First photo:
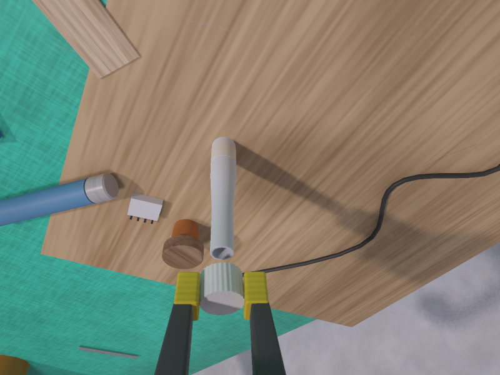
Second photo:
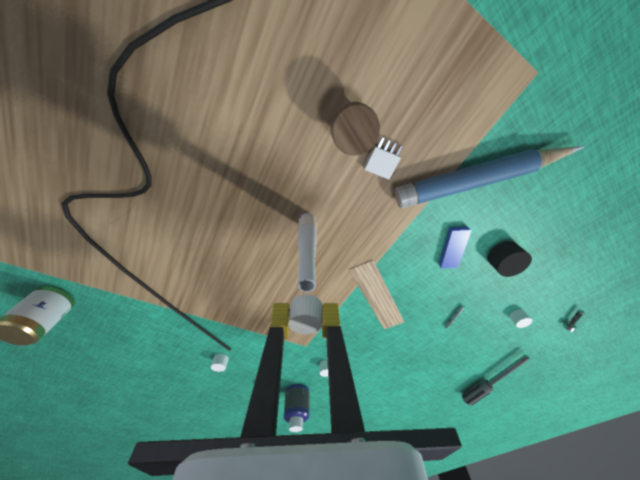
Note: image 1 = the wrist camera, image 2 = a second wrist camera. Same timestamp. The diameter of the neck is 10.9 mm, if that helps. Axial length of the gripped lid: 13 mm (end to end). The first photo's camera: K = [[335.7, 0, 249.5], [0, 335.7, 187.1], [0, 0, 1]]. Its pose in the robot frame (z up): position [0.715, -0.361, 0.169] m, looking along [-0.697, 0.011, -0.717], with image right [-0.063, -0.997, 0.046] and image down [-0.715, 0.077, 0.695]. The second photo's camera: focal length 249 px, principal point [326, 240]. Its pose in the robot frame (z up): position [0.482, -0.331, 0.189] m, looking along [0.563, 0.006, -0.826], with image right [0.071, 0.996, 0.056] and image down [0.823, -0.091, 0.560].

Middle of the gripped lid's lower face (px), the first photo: [221, 275]
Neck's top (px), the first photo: [221, 253]
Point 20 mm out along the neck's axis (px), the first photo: [221, 294]
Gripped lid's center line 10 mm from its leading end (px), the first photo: [222, 296]
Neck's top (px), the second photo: [306, 285]
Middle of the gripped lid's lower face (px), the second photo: [306, 304]
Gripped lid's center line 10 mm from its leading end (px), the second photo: [305, 319]
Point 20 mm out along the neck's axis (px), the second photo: [306, 312]
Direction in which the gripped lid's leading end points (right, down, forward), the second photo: [0.00, -0.61, 0.79]
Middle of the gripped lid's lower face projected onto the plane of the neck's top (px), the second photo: [306, 288]
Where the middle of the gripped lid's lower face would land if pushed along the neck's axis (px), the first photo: [221, 250]
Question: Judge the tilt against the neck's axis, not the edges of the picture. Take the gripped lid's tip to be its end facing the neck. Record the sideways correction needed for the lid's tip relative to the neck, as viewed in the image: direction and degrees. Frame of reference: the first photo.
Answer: Right, 3°
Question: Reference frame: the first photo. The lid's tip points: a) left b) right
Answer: a
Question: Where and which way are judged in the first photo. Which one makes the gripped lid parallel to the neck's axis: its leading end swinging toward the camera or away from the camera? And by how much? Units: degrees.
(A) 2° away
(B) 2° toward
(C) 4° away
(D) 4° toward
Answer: D
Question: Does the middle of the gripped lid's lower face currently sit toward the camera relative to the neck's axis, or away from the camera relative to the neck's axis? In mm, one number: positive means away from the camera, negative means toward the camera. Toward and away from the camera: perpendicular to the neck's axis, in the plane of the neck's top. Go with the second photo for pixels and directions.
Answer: 2
